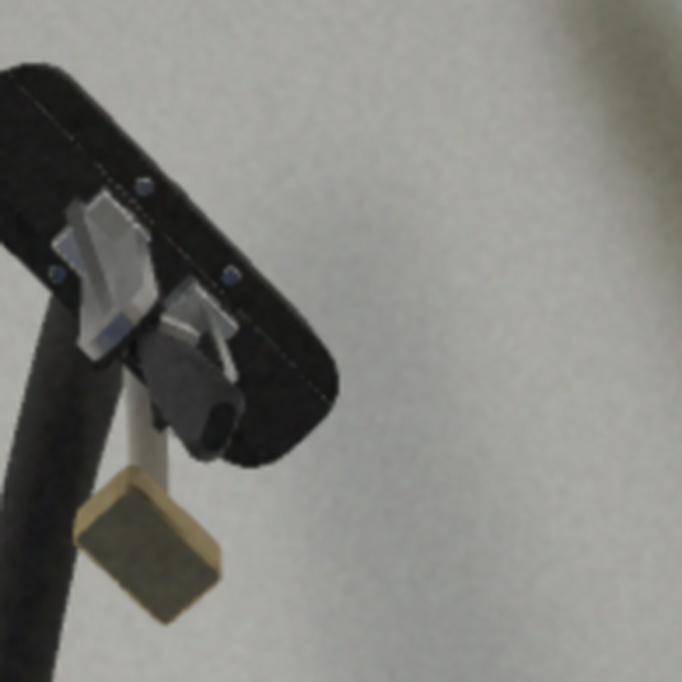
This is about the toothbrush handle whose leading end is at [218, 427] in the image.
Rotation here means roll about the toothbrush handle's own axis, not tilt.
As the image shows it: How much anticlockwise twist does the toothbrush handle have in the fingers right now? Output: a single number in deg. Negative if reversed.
24
